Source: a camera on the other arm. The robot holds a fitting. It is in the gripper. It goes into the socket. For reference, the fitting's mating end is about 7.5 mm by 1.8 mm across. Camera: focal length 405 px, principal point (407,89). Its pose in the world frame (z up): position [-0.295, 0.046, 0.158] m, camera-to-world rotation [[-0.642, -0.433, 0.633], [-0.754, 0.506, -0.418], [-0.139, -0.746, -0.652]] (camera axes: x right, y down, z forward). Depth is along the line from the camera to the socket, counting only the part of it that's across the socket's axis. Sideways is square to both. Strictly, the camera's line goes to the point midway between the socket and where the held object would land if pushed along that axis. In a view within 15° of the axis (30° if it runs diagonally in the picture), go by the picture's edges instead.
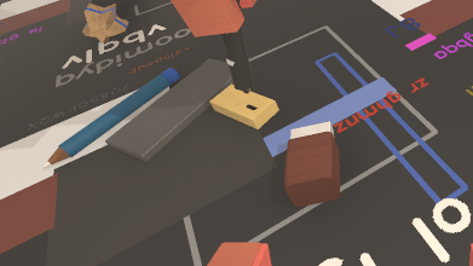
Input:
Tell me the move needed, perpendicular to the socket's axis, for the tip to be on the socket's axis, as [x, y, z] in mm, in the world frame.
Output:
[2.2, 0.8, 0.0]
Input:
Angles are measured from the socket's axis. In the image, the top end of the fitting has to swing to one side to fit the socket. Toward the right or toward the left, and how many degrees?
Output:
Toward the left, 12°
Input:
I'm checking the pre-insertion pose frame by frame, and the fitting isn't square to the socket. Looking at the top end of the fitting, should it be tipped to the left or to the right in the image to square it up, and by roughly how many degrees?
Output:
To the left, about 12°
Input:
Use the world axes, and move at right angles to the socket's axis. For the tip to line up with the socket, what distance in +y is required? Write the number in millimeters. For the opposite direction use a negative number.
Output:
1
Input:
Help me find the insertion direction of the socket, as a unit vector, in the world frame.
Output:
[0.00, 0.00, -1.00]
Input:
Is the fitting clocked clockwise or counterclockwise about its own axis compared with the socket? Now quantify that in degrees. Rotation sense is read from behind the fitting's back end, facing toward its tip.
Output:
Hard to tell from this view: probably between 27° clockwise and 10° counterclockwise. I'd look again from closer, or from another side.
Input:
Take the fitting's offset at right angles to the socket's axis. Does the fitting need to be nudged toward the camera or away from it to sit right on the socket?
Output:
Away from it
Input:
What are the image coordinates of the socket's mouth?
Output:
(251,107)
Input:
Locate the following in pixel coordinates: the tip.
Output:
(245,92)
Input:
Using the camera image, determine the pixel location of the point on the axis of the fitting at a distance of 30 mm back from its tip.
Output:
(234,45)
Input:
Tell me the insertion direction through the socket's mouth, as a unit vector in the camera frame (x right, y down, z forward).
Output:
[0.14, 0.75, 0.65]
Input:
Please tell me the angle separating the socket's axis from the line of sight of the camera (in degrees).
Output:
54°
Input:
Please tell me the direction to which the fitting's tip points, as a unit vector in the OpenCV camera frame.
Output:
[-0.03, 0.83, 0.55]
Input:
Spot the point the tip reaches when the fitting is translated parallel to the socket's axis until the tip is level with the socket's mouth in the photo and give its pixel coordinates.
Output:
(254,108)
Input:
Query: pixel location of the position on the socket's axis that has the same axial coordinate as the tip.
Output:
(242,91)
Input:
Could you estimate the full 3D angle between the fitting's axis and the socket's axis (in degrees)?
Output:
12°
